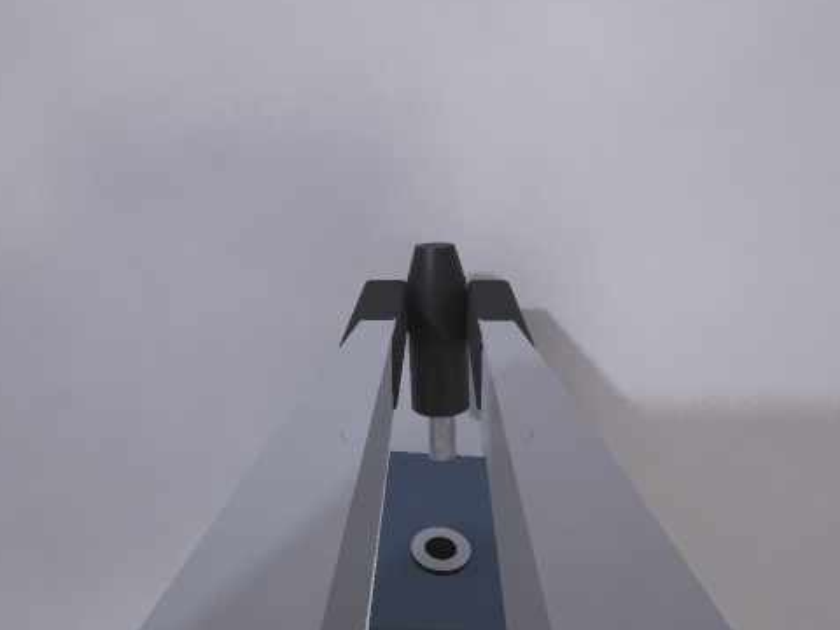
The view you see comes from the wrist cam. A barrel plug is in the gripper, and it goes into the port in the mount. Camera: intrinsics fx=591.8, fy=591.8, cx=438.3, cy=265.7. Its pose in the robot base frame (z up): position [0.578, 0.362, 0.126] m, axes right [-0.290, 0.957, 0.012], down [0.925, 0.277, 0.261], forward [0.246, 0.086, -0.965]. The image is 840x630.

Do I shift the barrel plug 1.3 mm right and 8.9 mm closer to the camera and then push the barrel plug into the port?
Not yet. Tilt the barrel plug's tail end 7° right and 4° closer to the camera, pivoting on its leading end. Then make that move, and guide it straight in.
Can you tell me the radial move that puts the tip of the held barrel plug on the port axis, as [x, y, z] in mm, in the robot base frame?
[-0.1, 0.6, 9.0]
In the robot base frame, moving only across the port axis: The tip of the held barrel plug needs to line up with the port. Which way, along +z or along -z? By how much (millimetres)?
9.0 mm +z
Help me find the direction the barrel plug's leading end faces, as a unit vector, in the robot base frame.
[0.94, 0.32, 0.08]
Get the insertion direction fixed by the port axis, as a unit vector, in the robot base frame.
[0.98, 0.21, 0.00]
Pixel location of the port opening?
(440, 548)
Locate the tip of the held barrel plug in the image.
(442, 457)
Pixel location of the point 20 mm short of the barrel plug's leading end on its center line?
(439, 360)
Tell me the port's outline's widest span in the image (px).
32
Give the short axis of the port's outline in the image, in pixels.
23
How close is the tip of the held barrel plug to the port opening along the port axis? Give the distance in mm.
13.3 mm
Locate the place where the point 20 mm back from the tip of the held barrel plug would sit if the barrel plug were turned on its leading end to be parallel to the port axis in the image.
(451, 363)
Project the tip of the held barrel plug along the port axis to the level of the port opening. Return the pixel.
(437, 515)
